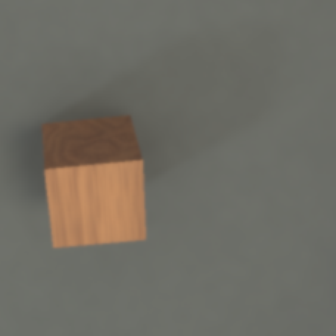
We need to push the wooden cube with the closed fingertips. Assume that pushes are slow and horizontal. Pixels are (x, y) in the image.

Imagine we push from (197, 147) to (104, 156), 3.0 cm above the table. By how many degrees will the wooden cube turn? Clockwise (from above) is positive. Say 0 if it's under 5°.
-30

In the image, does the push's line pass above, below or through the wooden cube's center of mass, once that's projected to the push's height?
Above it

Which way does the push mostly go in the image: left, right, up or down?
left
